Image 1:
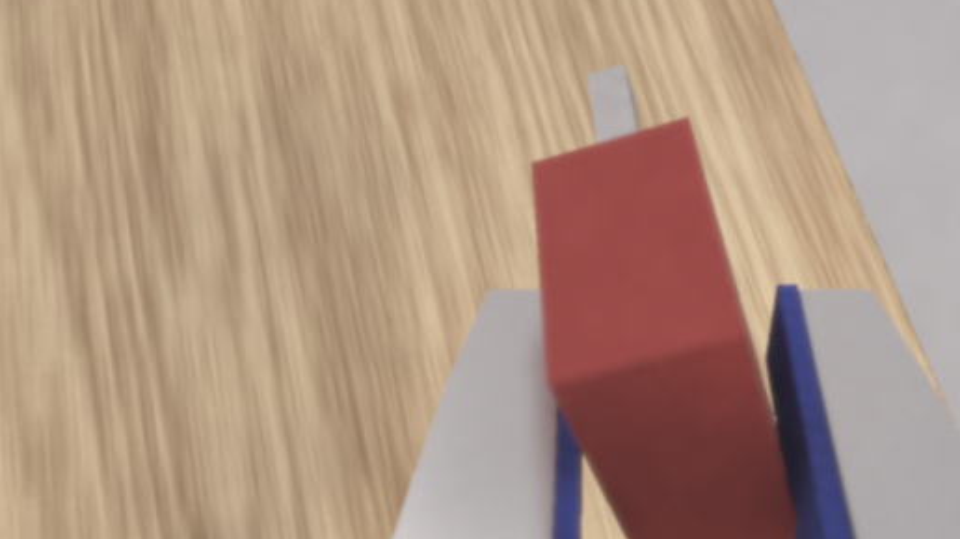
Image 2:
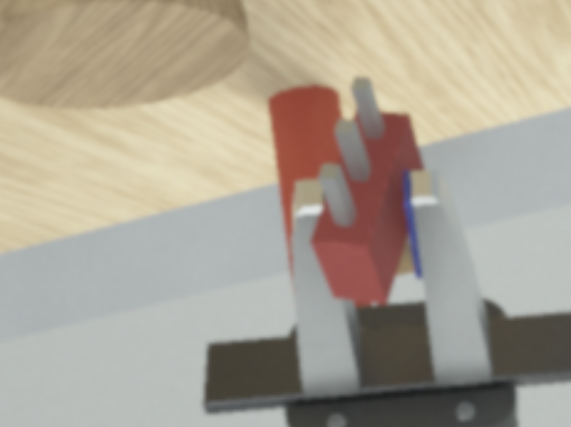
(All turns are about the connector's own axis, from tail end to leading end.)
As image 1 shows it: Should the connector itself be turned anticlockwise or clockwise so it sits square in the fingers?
Clockwise
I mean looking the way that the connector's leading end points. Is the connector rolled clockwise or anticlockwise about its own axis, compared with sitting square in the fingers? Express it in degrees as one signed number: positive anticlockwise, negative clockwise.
17
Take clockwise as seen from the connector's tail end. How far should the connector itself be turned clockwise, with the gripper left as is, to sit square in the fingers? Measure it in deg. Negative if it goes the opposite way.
17
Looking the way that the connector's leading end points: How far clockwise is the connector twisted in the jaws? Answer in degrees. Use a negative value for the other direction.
-17
